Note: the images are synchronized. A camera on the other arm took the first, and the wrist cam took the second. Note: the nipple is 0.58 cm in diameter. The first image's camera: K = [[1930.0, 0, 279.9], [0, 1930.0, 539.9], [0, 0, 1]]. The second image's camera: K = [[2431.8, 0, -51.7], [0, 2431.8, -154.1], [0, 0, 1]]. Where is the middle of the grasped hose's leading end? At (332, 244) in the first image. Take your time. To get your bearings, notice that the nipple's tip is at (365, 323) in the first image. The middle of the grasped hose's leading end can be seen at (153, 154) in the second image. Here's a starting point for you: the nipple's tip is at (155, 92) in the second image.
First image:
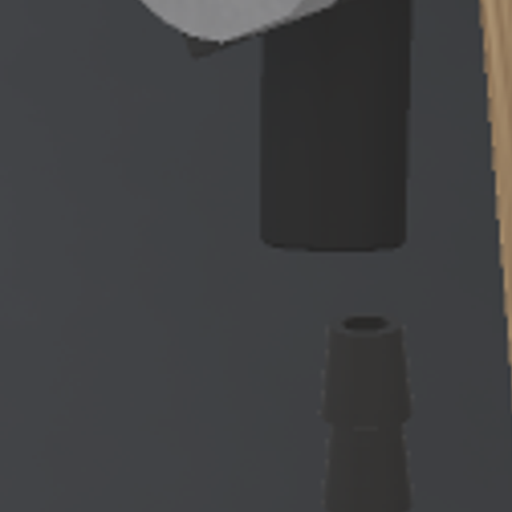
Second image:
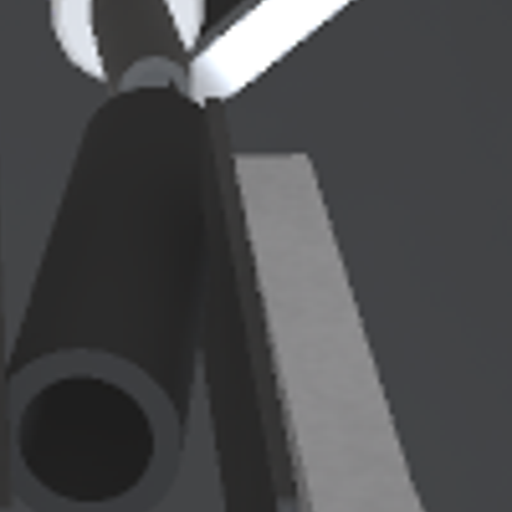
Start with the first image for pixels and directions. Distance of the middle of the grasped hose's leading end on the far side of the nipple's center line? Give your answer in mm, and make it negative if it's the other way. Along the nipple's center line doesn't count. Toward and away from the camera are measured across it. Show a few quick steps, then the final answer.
The first image: leading end at (332, 244), nipple at (365, 323)
The second image: leading end at (153, 154), nipple at (155, 92)
Let g be the gap along the axis, d the offset away from the first image's camera, and s the offset to the right in the first image
s ≈ -2.0 mm
In the first image it looks 4.8 mm out along the axis: 0.95 g + 0.31 d = 4.8
In the second image it looks -1.3 mm across the axis (right is positive): -0.94 d - 0.33 s = -1.3
Solving: g = 4.4 mm, d = 2.1 mm
=> 2.1
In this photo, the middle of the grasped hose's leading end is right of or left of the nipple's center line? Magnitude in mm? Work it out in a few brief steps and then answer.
Leading end at (332, 244), nipple at (365, 323)
Gap along the axis ≈ 4.4 mm
Pushed straight on, it lands at (333, 313)
Its miss has a component of 31.9 px left
Scale that way ≈ 16.31 px/mm
Offset = 31.9 / 16.31 = 2.0 mm
=> 2.0 mm left
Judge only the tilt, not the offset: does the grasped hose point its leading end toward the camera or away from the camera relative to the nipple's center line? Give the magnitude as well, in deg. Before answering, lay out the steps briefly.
If it were straight, the grasped hose would be seen about 74° from end-on
It's seen about 84° from end-on
Its tail end leans 84 - 74 = 10° away from the camera, so its leading end points toward the camera
=> 10° toward
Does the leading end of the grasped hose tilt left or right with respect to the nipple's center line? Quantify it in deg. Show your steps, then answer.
Leading end at (332, 244)
10 mm back along its center line: (335, 75)
If it were straight, that would be at (329, 78)
The difference has a component of 6.0 px right
At about 16.91 px/mm, that's 6.0 / 16.91 = 0.4 mm
Its tail end leans asin(0.4 / 10) = 2° that way, so its leading end points left
=> 2° left
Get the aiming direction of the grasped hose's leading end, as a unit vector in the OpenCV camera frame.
[-0.01, 0.97, 0.25]
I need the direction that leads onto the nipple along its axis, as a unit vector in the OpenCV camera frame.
[0.03, 0.91, 0.42]
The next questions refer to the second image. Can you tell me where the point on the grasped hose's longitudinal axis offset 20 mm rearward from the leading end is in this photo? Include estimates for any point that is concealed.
(123, 282)
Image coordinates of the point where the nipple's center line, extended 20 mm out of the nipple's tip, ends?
(184, 180)
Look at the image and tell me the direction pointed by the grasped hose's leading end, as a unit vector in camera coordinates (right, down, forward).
[0.16, -0.22, 0.96]
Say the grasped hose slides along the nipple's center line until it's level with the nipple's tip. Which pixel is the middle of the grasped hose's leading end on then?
(148, 136)
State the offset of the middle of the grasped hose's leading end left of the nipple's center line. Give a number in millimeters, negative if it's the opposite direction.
1.3
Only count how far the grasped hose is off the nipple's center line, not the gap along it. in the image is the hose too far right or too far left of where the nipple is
too far left
